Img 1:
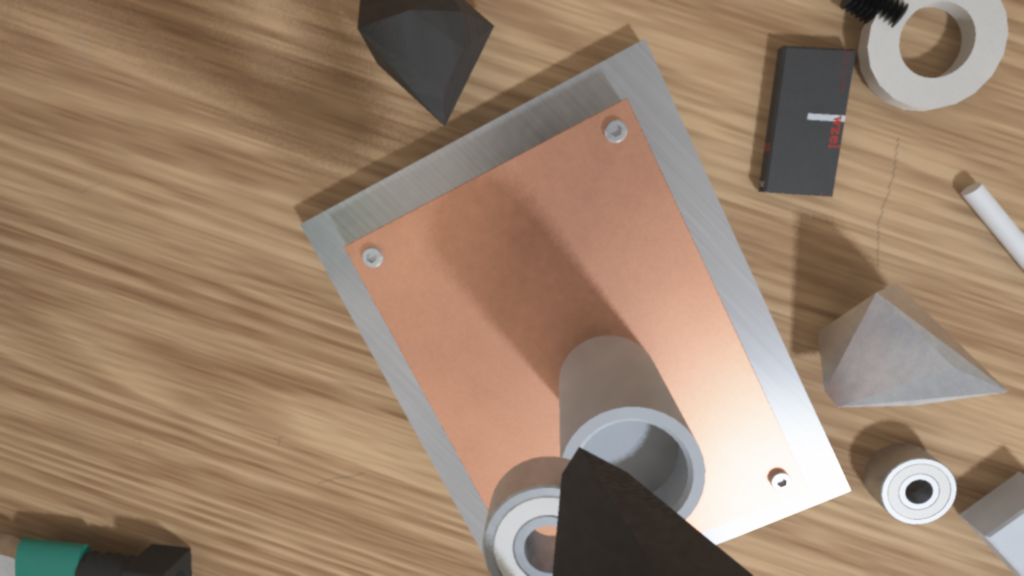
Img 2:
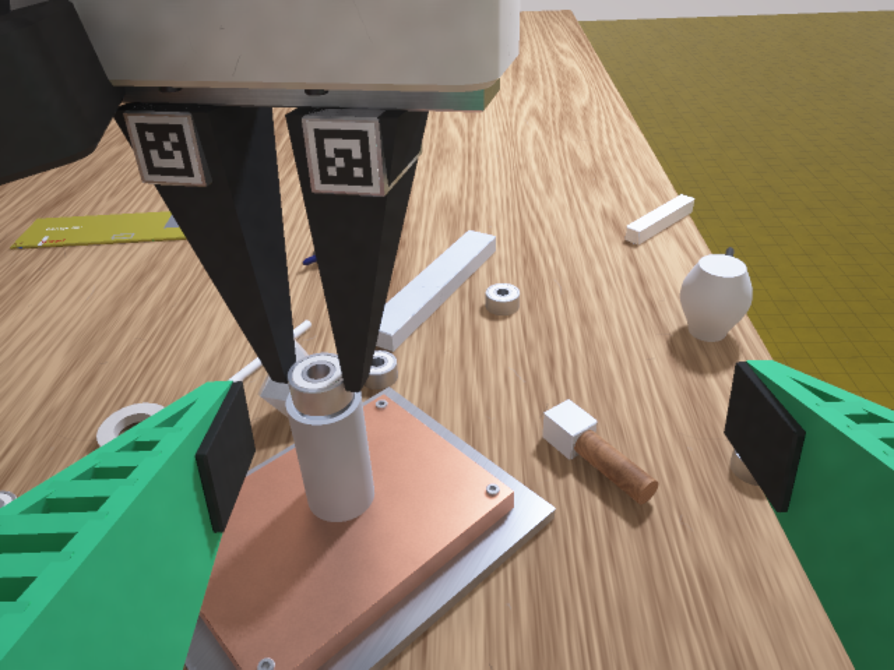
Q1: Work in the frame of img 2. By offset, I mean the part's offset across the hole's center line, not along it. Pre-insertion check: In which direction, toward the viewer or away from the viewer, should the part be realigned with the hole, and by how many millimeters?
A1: Away from the viewer, 13.7 mm
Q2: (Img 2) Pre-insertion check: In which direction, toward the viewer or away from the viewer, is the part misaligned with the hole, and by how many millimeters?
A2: Toward the viewer, 13.7 mm
